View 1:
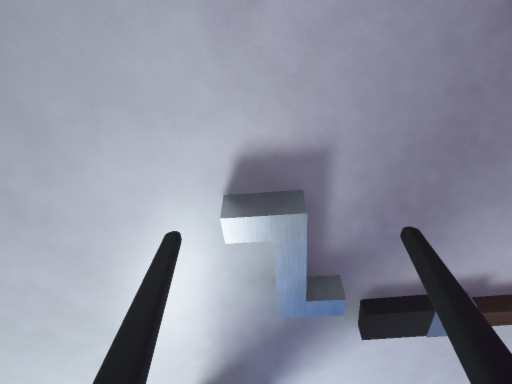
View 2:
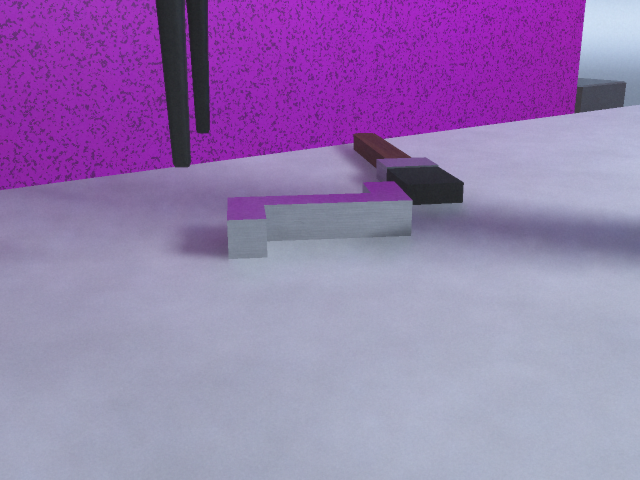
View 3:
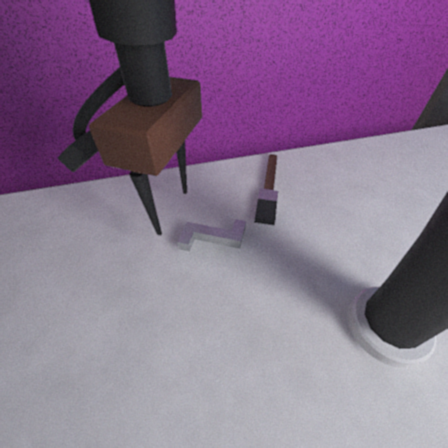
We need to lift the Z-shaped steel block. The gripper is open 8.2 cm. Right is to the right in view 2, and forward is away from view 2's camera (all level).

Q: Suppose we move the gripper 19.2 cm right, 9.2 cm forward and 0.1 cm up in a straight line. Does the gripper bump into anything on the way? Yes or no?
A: No
